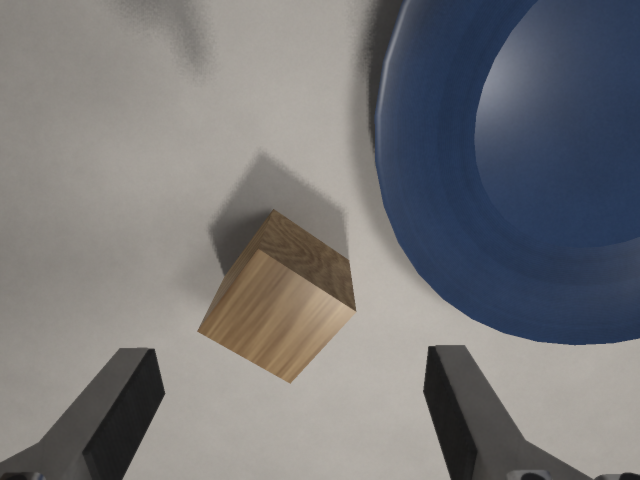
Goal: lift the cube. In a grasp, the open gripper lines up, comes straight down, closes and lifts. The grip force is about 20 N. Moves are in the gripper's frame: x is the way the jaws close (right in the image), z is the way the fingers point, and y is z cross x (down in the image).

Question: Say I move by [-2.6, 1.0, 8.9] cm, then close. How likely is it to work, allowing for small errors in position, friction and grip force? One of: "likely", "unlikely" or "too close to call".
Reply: unlikely

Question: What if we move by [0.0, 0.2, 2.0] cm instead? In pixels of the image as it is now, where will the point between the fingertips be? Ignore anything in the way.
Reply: [297, 328]

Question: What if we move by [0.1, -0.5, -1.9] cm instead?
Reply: [288, 417]
